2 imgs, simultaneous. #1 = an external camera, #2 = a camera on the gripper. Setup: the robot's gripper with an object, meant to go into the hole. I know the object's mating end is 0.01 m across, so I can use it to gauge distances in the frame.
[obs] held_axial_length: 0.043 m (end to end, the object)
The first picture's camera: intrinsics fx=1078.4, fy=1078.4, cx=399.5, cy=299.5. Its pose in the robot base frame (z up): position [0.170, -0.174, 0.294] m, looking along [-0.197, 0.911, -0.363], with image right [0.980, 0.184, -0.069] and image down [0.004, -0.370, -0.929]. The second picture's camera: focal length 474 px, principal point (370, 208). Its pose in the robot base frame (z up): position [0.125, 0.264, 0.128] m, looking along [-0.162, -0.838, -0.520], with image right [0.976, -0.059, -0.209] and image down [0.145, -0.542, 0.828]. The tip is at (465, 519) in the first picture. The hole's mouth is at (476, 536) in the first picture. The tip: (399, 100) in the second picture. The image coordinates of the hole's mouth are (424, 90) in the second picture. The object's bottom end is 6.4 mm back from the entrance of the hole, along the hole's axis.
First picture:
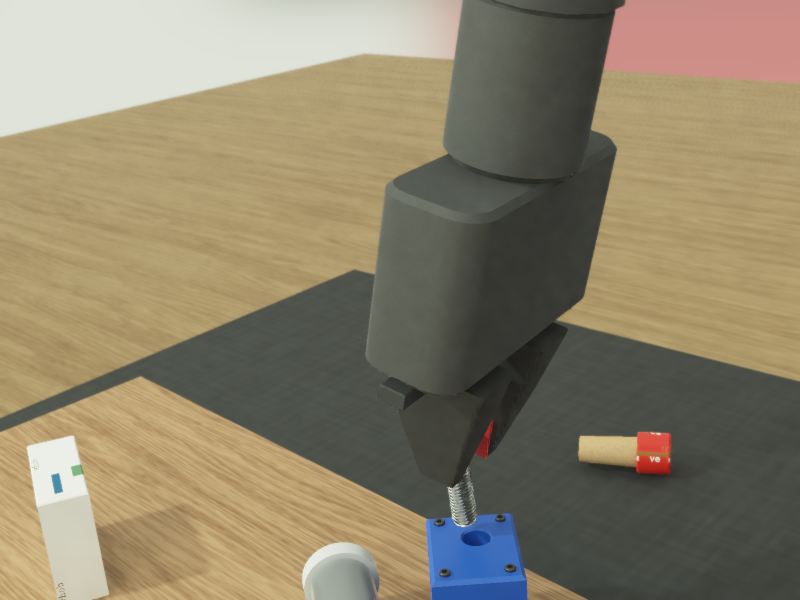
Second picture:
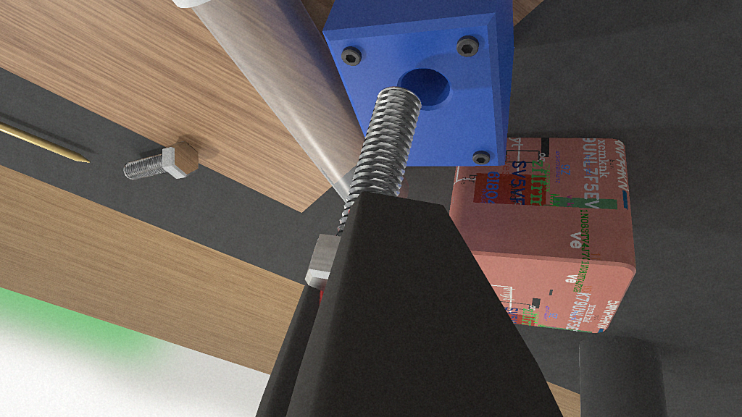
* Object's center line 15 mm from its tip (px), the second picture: (383, 159)
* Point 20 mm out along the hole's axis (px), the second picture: (409, 158)
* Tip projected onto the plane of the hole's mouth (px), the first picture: (465, 532)
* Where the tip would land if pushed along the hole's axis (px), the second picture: (404, 79)
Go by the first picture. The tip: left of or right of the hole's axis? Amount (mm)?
Left, 4.1 mm
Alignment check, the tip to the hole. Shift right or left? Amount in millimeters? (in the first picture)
Right, 4.1 mm
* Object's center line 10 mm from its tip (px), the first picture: (462, 500)
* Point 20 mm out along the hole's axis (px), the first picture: (474, 493)
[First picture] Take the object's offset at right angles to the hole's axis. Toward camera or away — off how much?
3.1 mm away from the camera.
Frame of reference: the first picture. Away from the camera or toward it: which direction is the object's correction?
Toward the camera.
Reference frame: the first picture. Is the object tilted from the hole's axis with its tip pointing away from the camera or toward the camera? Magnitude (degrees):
Away, 8°
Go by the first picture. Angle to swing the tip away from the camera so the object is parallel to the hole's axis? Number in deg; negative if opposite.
-8
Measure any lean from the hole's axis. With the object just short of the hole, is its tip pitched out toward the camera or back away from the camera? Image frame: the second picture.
Out toward the camera
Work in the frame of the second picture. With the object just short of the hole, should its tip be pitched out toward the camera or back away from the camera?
Back away from the camera
